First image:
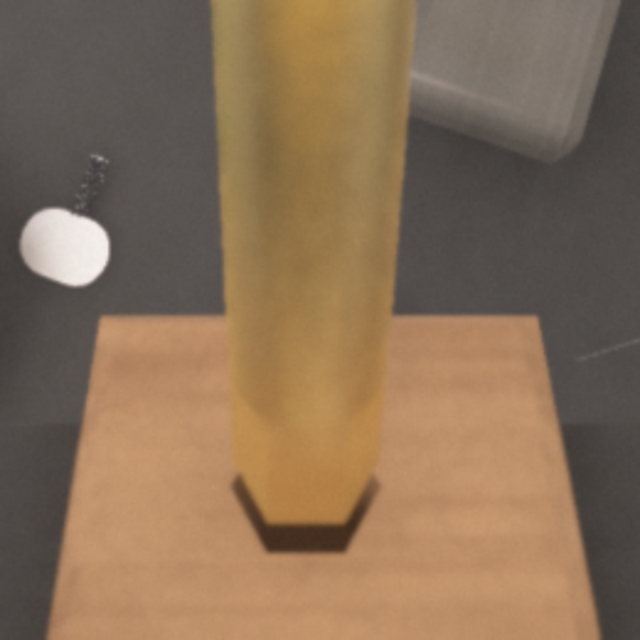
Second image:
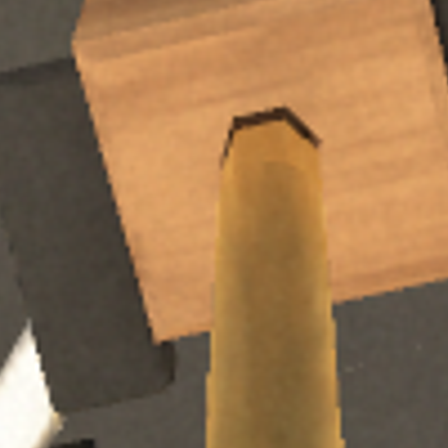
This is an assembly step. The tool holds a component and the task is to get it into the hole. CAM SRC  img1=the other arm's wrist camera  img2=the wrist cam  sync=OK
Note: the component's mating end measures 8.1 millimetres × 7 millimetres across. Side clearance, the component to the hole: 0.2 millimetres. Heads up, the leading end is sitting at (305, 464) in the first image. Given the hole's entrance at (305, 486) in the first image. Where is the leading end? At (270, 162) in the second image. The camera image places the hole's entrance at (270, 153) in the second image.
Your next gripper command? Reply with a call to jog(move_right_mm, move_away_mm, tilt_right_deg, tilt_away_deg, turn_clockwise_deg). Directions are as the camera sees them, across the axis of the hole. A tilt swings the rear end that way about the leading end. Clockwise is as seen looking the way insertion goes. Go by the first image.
jog(0.0, 0.0, 0, 0, 0)
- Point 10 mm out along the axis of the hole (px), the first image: (306, 379)
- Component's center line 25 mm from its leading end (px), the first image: (311, 146)
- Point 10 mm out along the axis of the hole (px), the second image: (269, 200)
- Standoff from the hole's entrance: 2 mm
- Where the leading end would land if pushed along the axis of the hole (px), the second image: (270, 153)
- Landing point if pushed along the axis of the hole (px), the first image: (305, 485)
